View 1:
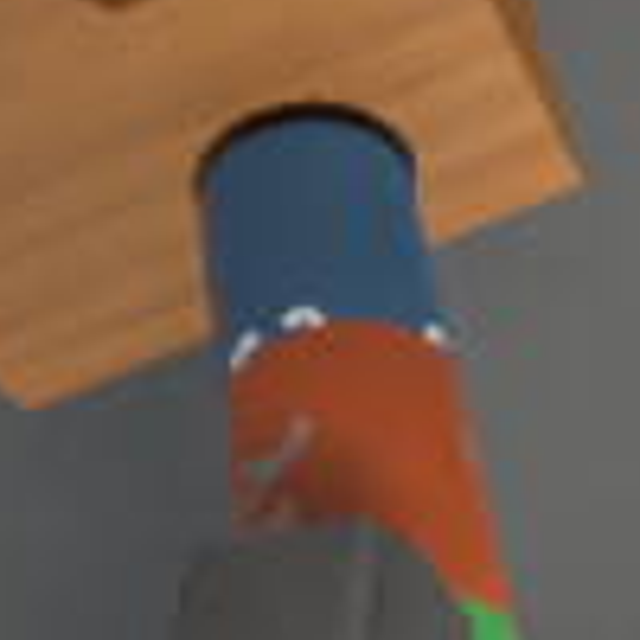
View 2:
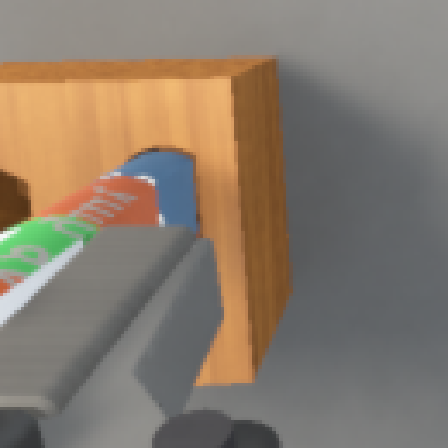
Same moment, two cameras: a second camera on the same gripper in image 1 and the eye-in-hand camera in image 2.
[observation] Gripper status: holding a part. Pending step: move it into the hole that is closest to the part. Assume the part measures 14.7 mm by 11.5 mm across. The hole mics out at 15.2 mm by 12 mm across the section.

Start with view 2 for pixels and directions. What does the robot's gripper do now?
It's lined up and straight, so guide it straight in.
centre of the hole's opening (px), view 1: [306, 186]
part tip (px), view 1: [307, 205]
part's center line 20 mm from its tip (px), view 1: [348, 438]
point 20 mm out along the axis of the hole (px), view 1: [346, 416]
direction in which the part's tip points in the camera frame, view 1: [-0.22, -0.82, 0.54]
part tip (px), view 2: [164, 202]
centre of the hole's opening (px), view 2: [166, 198]
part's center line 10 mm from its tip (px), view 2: [142, 220]
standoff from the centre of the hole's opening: 1.6 mm
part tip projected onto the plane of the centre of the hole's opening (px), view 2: [167, 199]
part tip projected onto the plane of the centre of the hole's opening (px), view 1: [304, 188]
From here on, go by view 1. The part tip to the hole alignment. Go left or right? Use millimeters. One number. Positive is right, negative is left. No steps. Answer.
+0.2
